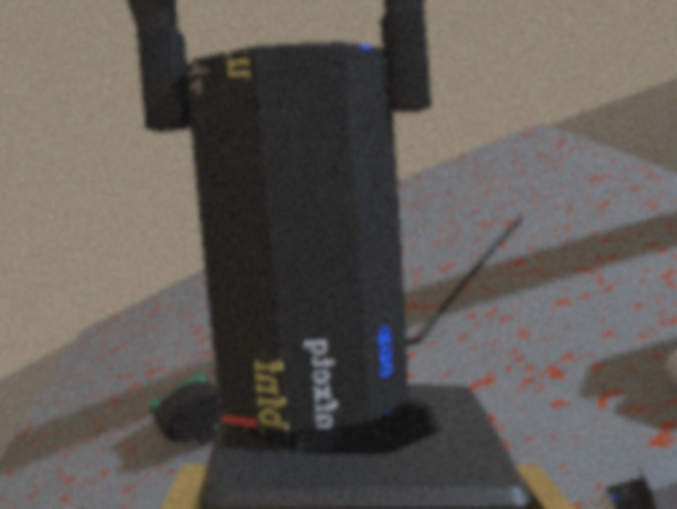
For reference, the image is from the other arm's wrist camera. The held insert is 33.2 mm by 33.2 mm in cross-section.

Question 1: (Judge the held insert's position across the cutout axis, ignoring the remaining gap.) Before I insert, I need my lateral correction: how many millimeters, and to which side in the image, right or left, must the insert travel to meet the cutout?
5 mm, right

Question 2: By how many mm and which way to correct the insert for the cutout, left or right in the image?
5 mm right

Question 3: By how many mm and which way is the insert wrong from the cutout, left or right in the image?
5 mm left

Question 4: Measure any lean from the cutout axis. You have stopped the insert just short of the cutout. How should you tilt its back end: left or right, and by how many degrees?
Right, 4°

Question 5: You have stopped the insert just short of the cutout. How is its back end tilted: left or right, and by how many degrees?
Left, 4°

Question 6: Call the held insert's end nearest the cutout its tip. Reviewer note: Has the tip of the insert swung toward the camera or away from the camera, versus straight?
The tip has swung 3° toward the camera.

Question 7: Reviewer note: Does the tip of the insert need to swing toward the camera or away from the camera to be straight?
The tip needs to swing 3° away from the camera.
